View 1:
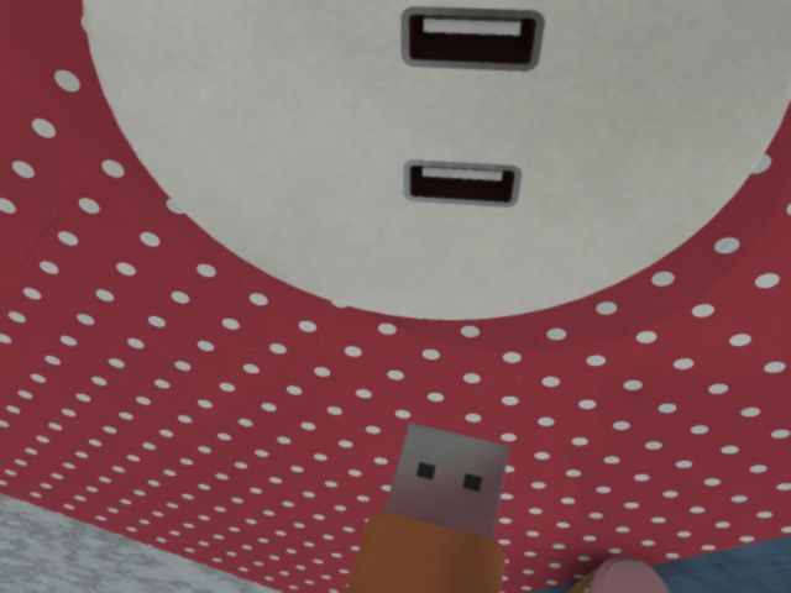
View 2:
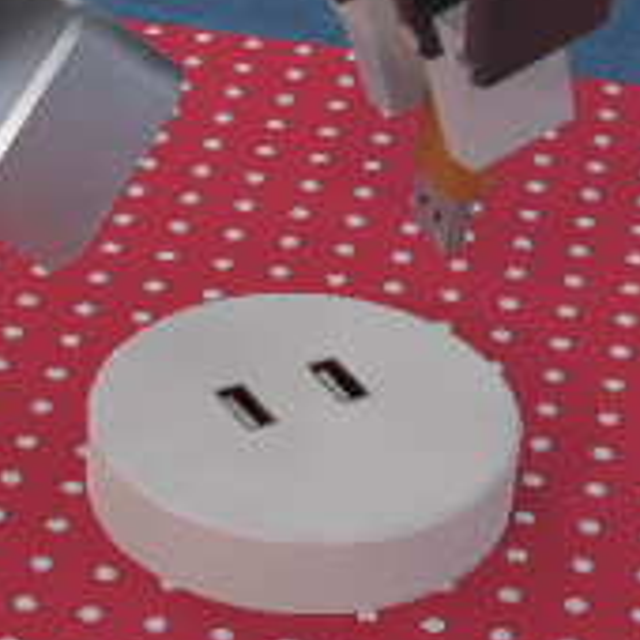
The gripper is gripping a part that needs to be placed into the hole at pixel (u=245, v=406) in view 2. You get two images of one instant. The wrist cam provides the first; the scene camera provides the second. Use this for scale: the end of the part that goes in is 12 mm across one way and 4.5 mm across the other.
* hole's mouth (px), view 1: (470, 39)
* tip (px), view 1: (457, 441)
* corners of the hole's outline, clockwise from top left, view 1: (408, 13), (537, 18), (530, 64), (409, 59)
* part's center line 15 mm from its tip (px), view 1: (429, 565)
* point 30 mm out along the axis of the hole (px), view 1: (451, 255)
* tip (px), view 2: (436, 231)
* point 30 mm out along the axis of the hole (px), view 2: (254, 260)
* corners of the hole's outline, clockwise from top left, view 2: (215, 392), (240, 385), (275, 421), (250, 429)
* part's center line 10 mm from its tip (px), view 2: (446, 185)
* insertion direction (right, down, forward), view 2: [-0.02, 0.75, 0.67]
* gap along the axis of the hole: 24 mm
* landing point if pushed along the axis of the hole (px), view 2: (423, 348)
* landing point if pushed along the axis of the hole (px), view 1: (467, 287)
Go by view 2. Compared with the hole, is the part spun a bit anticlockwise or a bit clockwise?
clockwise
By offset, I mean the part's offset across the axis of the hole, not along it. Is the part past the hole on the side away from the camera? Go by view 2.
Yes
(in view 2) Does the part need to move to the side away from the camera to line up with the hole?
No
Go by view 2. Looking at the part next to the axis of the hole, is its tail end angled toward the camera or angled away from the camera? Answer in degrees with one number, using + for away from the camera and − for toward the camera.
-7
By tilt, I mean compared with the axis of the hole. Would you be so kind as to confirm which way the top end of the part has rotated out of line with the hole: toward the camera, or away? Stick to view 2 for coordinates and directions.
Toward
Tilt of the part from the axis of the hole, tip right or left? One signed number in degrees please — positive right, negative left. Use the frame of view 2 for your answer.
-4
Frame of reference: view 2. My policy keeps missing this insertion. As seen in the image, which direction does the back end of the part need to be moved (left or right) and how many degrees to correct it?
Left, 4 degrees
